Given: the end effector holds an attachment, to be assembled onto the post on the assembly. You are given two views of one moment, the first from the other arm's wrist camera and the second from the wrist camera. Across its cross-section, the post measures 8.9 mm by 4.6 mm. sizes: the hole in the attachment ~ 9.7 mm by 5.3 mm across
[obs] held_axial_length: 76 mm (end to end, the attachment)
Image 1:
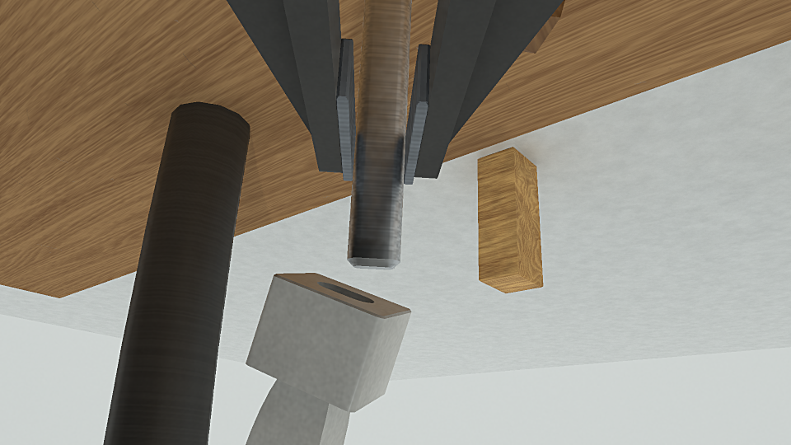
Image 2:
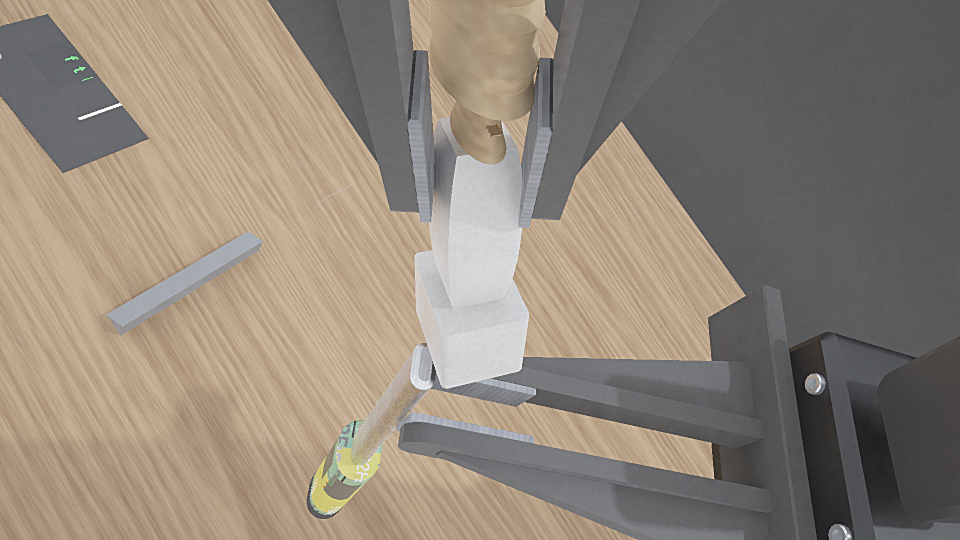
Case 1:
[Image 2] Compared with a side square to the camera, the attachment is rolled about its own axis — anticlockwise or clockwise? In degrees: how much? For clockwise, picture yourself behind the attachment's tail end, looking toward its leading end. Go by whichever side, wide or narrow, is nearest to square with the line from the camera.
anticlockwise, 19 degrees

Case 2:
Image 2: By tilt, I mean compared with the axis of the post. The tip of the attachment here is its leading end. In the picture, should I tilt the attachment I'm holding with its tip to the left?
Yes

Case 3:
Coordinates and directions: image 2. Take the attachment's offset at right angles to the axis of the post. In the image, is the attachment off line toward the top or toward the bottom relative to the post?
Toward the top

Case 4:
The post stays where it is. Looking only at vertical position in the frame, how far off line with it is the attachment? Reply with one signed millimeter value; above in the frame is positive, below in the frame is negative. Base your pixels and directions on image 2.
+3.6 mm

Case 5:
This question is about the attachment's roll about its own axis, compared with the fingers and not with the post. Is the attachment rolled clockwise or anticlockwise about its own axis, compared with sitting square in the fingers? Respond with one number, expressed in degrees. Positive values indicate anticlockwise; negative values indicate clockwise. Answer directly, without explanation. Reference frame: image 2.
19

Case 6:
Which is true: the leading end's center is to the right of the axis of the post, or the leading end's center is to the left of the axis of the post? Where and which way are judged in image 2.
right

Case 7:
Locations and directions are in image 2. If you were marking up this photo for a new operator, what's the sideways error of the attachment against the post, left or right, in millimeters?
Right, 6.0 mm

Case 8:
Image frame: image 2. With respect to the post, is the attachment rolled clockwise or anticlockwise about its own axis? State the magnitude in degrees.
anticlockwise, 19 degrees

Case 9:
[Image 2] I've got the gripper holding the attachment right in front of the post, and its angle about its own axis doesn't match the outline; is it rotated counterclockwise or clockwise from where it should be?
It's rotated 19° counterclockwise from where it should be.

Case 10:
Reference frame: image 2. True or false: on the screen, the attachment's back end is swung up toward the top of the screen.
True
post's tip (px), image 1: [373, 267]
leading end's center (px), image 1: [345, 292]
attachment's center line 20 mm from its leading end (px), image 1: [306, 413]
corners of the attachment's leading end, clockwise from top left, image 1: [271, 272], [315, 272], [413, 310], [383, 317]
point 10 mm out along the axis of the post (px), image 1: [369, 328]
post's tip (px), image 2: [426, 363]
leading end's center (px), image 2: [467, 339]
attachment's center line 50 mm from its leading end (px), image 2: [479, 91]
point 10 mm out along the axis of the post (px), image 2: [441, 343]
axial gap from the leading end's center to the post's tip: 5.1 mm
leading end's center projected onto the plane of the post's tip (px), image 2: [458, 349]
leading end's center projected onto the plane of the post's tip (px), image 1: [348, 259]

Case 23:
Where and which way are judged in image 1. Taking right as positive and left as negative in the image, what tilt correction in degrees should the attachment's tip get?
-14°

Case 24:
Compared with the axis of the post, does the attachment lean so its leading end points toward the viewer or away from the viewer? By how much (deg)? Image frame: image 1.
toward, 18 degrees
